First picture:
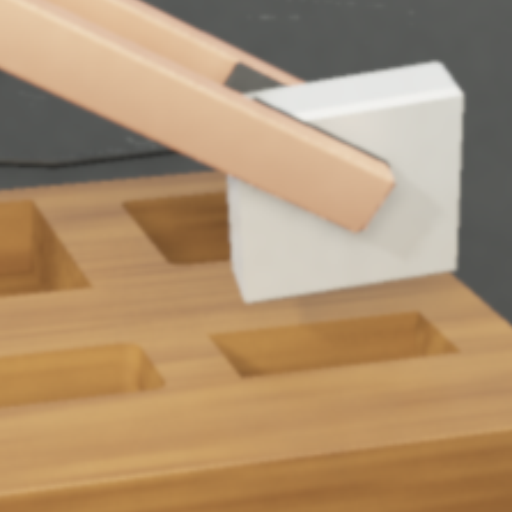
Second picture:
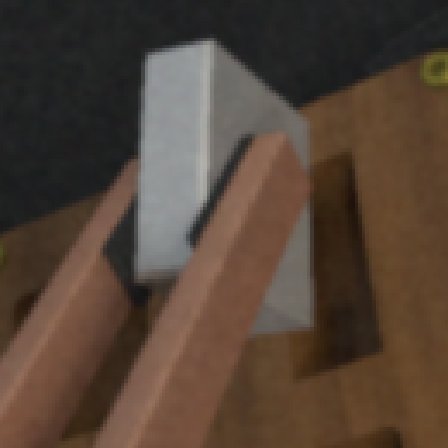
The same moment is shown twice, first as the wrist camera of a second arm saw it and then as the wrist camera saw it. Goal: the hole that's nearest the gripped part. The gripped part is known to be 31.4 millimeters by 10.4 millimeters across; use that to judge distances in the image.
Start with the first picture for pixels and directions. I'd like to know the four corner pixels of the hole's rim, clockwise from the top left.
[206, 334], [418, 310], [462, 352], [241, 378]
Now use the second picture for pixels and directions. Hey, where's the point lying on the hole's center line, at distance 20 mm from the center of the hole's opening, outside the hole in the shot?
[247, 202]
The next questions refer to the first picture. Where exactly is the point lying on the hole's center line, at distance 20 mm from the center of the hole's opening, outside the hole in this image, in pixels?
[349, 222]
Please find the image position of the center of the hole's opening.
[333, 343]
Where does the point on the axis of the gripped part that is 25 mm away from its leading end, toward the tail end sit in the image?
[340, 119]
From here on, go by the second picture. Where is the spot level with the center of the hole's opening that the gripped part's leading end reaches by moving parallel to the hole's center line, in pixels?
[323, 262]
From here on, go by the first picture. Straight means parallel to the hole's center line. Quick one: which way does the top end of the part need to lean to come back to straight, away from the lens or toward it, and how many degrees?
Away from the lens, 7°
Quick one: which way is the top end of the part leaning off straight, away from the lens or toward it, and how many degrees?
Toward the lens, 7°
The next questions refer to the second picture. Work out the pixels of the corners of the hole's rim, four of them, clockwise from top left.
[271, 181], [351, 148], [383, 351], [294, 383]
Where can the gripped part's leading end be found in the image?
[280, 228]
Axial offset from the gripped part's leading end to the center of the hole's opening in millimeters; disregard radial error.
12 mm
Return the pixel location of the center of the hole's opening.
[322, 261]
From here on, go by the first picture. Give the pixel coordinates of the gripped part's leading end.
[342, 273]
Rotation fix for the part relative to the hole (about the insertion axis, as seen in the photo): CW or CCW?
CCW
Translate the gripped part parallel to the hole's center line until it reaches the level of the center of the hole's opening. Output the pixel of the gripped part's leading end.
[332, 343]
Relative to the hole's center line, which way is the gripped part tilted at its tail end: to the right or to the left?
Left
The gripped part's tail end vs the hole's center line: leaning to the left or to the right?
Left
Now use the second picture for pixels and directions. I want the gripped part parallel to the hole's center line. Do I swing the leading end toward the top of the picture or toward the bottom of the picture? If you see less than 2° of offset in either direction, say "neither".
Down
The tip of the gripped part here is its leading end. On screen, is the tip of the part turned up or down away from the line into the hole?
up
